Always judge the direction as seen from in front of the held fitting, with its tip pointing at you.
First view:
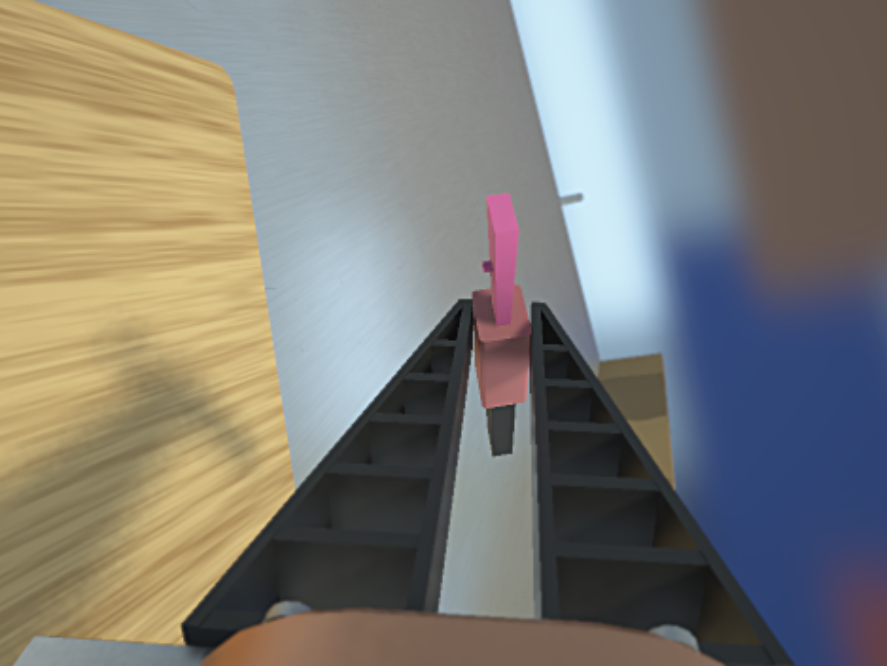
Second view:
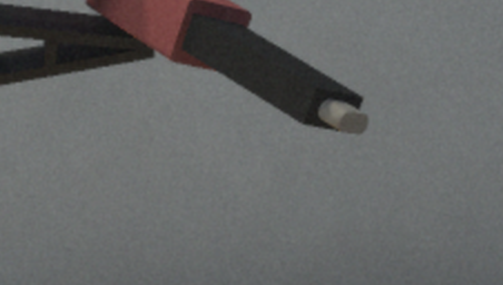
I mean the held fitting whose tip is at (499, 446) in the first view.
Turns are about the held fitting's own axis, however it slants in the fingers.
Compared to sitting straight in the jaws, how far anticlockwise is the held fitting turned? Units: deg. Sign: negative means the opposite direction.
-12.6

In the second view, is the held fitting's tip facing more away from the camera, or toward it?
Toward
